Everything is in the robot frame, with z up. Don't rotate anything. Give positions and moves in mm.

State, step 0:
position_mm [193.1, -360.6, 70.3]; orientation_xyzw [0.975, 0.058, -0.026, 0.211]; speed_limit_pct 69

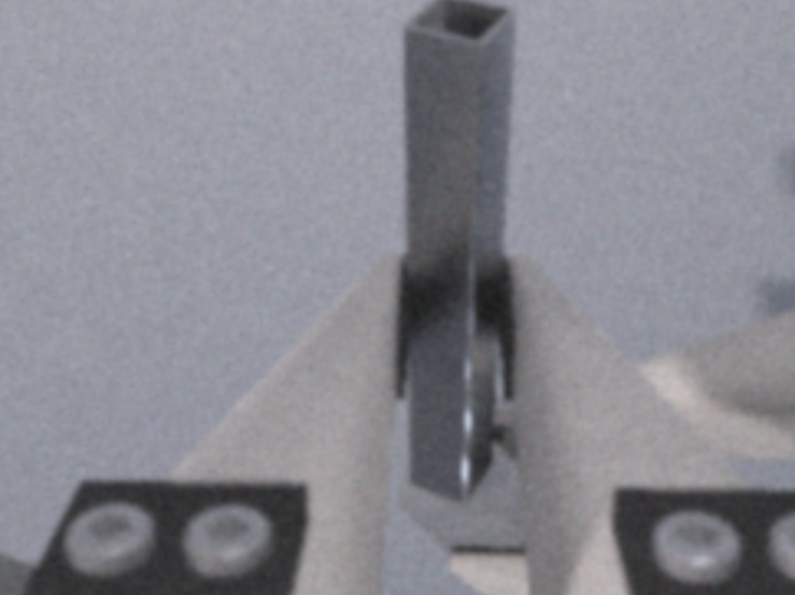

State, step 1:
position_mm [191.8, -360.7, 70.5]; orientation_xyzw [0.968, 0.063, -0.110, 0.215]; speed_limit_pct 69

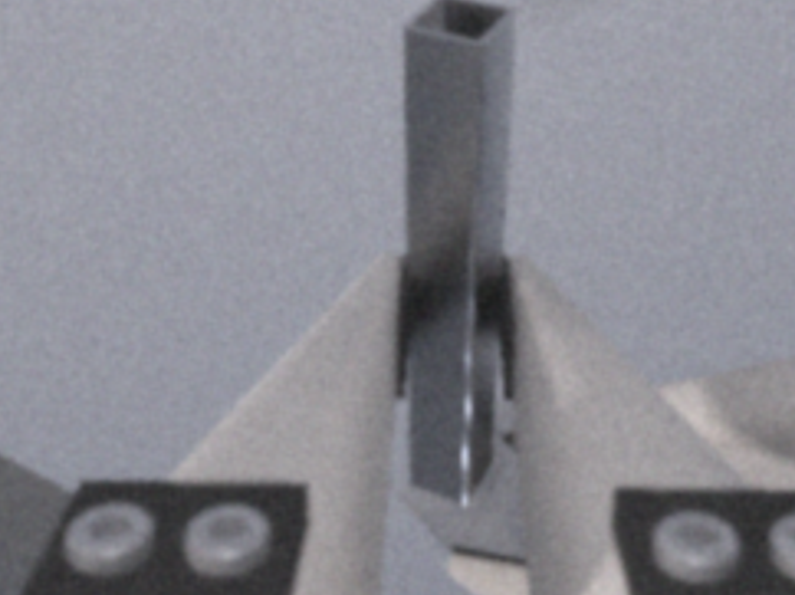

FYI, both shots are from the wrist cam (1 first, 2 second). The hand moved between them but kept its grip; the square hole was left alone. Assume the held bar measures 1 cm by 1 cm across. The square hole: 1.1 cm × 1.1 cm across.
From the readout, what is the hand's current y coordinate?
-360.7 mm
